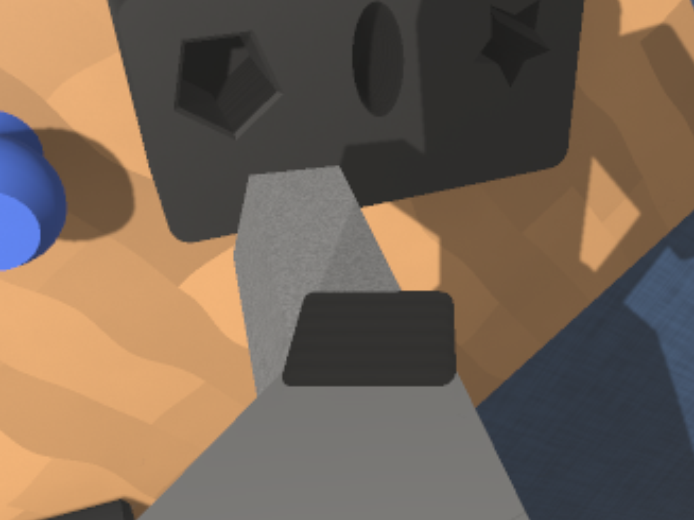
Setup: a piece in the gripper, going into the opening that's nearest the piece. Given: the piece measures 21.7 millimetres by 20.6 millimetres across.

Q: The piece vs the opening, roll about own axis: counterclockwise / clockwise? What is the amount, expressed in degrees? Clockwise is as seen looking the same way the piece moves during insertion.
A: clockwise, 1.7°
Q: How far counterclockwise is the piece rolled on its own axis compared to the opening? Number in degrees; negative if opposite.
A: -1.7
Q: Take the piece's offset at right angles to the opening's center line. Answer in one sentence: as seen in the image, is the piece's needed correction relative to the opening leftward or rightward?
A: Its needed correction is rightward.
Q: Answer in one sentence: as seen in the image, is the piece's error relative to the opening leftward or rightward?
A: Its error is leftward.
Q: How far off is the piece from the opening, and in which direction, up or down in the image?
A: 1 mm down
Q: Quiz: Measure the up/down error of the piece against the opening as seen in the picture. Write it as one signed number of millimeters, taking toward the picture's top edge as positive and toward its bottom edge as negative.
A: -1 mm
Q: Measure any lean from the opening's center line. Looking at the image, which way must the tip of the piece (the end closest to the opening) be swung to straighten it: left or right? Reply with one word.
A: left
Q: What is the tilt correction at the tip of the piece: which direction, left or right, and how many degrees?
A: Left, 7.0°
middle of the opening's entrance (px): (226, 84)
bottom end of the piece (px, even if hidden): (299, 223)
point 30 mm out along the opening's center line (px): (258, 134)
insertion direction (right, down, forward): [-0.39, -0.56, 0.73]
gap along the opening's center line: 64 mm
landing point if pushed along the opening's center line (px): (219, 90)
